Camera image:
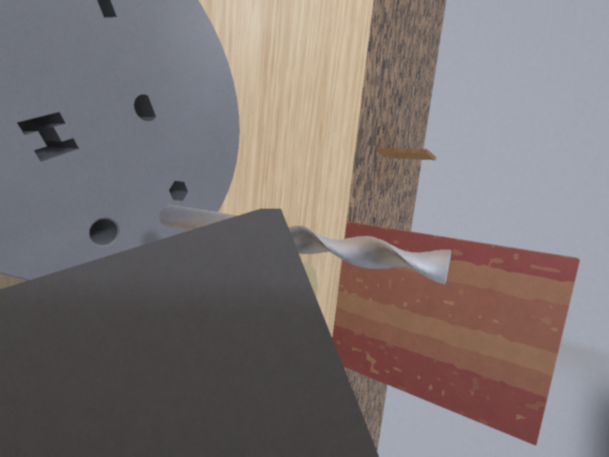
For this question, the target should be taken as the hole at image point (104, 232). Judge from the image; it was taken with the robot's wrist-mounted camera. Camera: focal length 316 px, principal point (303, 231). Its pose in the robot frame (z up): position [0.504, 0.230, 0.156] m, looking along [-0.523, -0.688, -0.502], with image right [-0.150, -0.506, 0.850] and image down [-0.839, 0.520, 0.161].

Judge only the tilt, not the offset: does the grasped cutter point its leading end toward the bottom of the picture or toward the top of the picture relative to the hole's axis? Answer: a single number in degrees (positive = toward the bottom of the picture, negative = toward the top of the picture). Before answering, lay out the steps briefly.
Leading end at (167, 215)
50 mm back along its center line: (272, 234)
If it were straight, that would be at (269, 237)
The difference has a component of 3.3 px toward the top of the picture
At about 3.19 px/mm, that's 3.3 / 3.19 = 1.0 mm
Its tail end leans asin(1.0 / 50) = 1° that way, so its leading end points toward the bottom of the picture
Final answer: +1
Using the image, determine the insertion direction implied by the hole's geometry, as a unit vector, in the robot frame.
[0.00, 0.00, -1.00]
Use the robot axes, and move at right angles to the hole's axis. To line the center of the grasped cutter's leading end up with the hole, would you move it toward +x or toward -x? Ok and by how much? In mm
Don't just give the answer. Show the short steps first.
Move toward the bottom of the picture ≈ 12.4 mm, along [-0.72, 0.70, 0.00]
Move away from the viewer ≈ -9.3 mm, along [-0.70, -0.72, 0.00]
x: 12.4 × -0.72 + -9.3 × -0.7 = -2.4 mm
Final answer: -x, 2.4 mm
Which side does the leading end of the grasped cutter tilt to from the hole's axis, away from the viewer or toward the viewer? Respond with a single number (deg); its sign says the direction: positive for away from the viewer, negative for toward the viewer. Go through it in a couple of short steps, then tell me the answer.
Leading end at (167, 215)
50 mm back along its center line: (272, 234)
If it were straight, that would be at (269, 237)
The difference has a component of 2.0 px away from the viewer
At about 1.89 px/mm, that's 2.0 / 1.89 = 1.1 mm
Its tail end leans asin(1.1 / 50) = 1° that way, so its leading end points toward the viewer
Final answer: -1
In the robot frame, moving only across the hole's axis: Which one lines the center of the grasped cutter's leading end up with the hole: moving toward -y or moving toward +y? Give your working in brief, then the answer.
Move toward the bottom of the picture ≈ 12.4 mm, along [-0.72, 0.70, 0.00]
Move away from the viewer ≈ -9.3 mm, along [-0.70, -0.72, 0.00]
y: 12.4 × 0.7 + -9.3 × -0.72 = 15.4 mm
Final answer: +y
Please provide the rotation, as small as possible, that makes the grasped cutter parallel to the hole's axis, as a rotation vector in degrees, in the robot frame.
[-2, 0, 0]
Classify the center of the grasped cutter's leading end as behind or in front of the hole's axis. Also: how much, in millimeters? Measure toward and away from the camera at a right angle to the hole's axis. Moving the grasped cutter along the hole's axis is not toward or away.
behind, 9.3 mm
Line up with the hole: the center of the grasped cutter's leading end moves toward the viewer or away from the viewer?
toward
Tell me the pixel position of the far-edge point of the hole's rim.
(117, 234)
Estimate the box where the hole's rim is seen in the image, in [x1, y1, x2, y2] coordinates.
[90, 219, 118, 245]
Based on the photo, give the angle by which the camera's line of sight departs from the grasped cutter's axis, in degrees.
38°
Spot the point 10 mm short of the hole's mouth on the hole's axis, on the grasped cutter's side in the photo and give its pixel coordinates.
(118, 236)
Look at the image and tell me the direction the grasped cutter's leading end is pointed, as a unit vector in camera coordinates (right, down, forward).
[-0.86, -0.15, 0.48]
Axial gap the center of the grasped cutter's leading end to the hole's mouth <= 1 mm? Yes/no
no
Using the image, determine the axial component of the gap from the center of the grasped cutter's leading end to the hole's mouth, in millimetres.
21.0 mm
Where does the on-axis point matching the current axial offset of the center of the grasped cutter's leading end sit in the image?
(135, 241)
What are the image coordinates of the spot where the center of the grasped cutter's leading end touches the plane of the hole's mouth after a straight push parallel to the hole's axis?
(136, 208)
